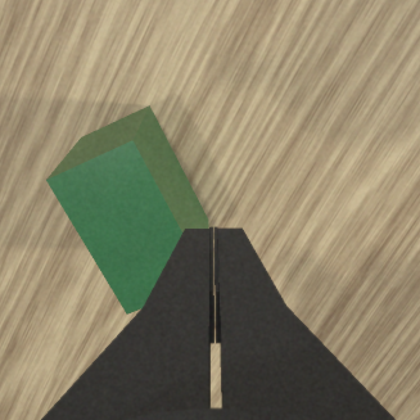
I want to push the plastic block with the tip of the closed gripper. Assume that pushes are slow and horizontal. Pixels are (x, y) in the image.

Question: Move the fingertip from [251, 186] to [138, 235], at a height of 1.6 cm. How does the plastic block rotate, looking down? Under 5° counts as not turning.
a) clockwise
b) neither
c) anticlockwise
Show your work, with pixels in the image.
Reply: In the image, it goes mostly left.
The center of mass is at [139, 202]. Projected to the push's height, it's at [142, 191].
The push's line passes below the center of mass.
Pushing left, below the center of mass, turns it clockwise.
Answer: a
